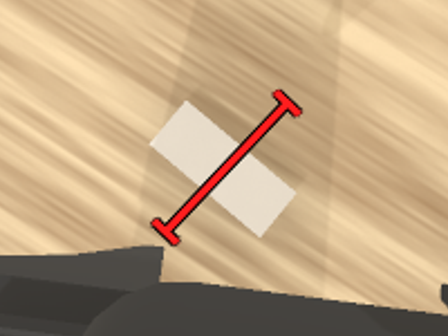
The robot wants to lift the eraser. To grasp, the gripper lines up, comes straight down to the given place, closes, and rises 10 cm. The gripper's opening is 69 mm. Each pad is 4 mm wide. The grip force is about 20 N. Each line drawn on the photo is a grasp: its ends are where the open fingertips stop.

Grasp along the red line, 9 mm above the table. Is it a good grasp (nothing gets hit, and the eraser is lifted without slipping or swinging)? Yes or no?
Yes
